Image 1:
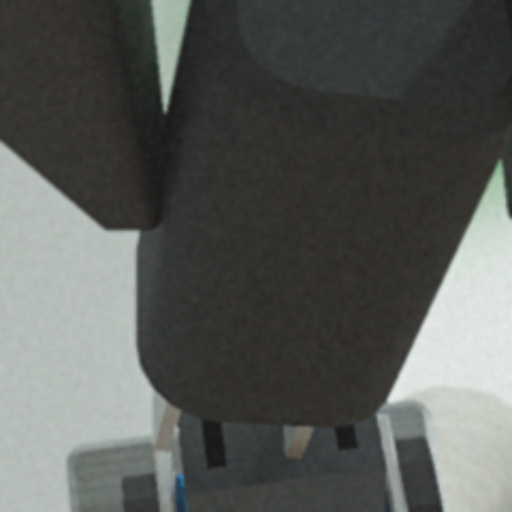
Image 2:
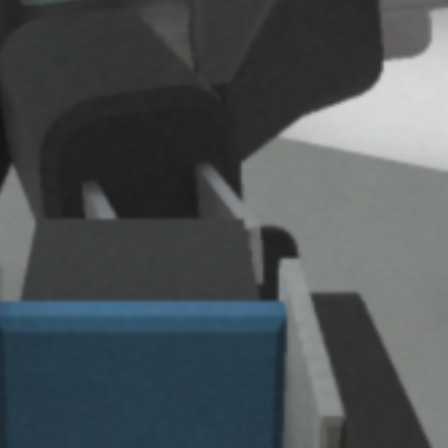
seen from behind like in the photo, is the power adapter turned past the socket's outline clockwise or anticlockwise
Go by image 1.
clockwise
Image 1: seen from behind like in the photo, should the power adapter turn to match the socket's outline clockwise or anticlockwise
anticlockwise
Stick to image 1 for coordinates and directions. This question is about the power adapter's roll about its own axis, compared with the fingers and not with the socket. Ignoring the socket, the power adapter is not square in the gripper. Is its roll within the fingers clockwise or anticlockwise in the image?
Anticlockwise
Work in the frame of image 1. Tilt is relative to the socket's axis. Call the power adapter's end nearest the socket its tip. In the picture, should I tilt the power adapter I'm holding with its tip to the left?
No
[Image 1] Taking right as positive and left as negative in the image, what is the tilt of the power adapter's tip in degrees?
-13°
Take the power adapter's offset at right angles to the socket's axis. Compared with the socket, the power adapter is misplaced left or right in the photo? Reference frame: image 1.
Left
